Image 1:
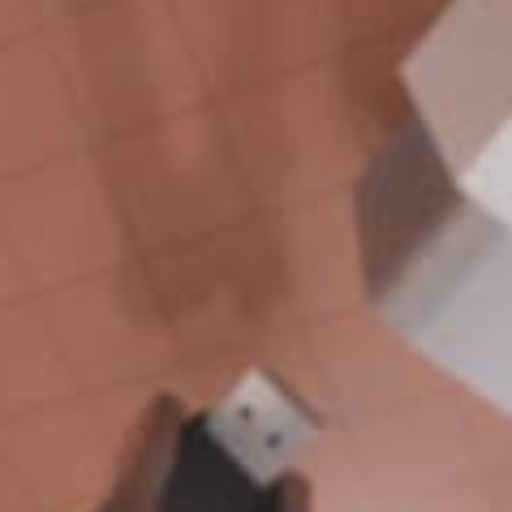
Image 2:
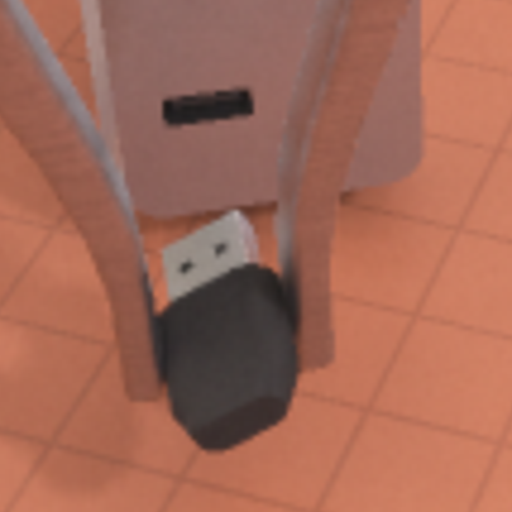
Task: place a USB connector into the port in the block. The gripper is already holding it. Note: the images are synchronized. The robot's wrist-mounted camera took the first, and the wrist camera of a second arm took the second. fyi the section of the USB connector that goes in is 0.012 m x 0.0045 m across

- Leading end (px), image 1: (291, 395)
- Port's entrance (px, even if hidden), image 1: (435, 278)
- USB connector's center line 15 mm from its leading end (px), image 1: (226, 467)
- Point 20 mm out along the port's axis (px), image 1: (336, 389)
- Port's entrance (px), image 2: (208, 107)
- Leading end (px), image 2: (207, 238)
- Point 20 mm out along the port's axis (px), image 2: (226, 199)
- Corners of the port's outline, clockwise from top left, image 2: (161, 99), (251, 86), (253, 115), (164, 128)
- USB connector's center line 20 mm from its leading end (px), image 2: (227, 344)
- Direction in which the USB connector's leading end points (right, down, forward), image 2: [-0.23, -0.64, 0.73]
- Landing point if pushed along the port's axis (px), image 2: (185, 120)
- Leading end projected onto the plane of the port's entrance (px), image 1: (413, 258)
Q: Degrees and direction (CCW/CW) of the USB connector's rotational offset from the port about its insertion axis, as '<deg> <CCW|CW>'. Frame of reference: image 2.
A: 26 CCW
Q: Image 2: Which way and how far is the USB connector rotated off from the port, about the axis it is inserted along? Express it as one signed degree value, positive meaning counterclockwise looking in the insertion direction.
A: +26°
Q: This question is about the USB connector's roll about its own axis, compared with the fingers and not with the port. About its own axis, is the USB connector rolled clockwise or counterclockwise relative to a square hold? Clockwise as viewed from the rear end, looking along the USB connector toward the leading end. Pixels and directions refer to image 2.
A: Counterclockwise
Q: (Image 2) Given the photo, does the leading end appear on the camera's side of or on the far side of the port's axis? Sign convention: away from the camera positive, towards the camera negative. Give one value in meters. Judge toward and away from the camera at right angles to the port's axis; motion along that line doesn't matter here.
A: 0.0016
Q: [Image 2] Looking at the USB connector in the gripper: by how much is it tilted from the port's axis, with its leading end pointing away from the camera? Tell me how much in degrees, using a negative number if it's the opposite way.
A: 0
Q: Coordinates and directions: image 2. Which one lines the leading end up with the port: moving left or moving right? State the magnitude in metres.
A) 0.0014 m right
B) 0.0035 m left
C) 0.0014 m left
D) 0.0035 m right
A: D
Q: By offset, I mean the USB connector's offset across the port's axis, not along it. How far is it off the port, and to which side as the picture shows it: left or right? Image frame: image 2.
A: 3.5 mm to the left
